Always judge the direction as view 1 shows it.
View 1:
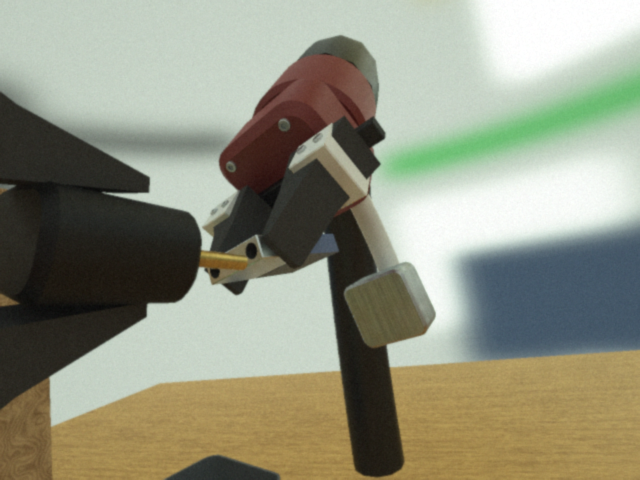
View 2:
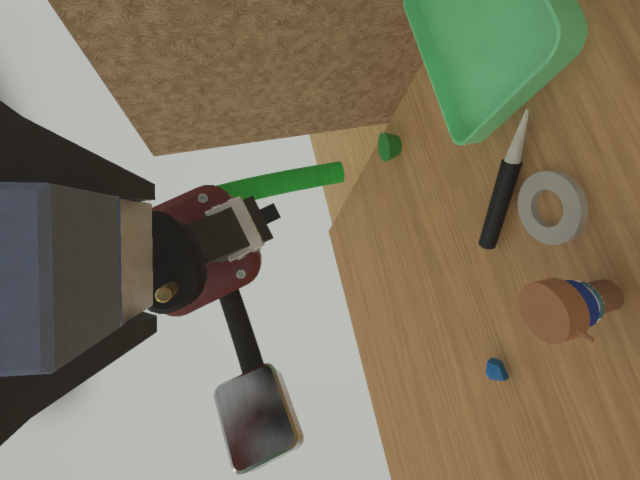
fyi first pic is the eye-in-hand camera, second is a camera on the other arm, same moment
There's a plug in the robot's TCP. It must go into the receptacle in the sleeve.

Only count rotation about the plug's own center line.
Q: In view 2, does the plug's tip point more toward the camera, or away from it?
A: toward
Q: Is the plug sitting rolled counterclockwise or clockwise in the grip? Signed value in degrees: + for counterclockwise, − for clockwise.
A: 0
